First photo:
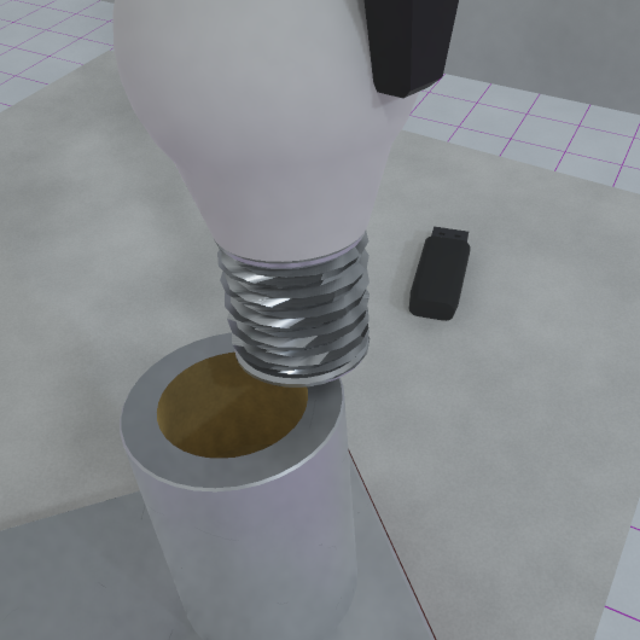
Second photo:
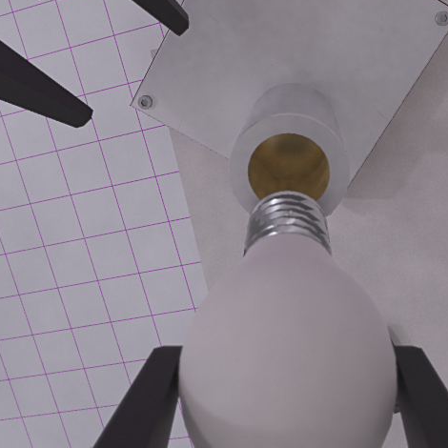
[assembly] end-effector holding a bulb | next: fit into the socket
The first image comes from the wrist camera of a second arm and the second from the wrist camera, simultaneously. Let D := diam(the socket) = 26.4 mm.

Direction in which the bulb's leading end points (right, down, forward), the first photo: [0.04, 0.80, 0.60]
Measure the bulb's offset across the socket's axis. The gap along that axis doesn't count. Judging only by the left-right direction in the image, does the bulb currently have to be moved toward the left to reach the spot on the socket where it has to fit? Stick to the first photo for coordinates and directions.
Yes
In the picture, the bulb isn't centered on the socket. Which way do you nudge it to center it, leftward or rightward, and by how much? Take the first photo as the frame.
Leftward, 14 mm
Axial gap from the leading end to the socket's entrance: 1 mm
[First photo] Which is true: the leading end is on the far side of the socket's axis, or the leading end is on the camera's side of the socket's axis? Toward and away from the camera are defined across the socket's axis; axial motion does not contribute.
Far side
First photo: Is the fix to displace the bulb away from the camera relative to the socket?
No
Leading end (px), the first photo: (302, 347)
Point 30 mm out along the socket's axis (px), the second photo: (285, 217)
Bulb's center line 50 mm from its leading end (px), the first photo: (276, 73)
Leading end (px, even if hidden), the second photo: (287, 224)
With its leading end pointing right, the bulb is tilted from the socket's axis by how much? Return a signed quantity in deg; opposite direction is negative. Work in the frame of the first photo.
-1
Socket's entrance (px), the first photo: (232, 400)
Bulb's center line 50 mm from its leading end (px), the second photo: (287, 349)
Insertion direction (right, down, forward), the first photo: [0.05, 0.76, 0.65]
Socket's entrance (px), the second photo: (288, 172)
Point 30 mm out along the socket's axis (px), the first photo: (202, 256)
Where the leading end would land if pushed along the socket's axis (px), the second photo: (287, 222)
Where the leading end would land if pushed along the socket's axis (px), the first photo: (302, 350)
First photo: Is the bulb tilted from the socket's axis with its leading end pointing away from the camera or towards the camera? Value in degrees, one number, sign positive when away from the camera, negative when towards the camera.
-3
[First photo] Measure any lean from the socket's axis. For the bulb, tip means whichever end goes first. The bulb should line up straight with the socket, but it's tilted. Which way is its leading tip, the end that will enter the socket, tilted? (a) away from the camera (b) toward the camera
b
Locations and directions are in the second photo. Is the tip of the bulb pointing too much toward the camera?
Yes
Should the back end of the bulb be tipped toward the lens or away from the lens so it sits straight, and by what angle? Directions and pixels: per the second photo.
Toward the lens, 3°
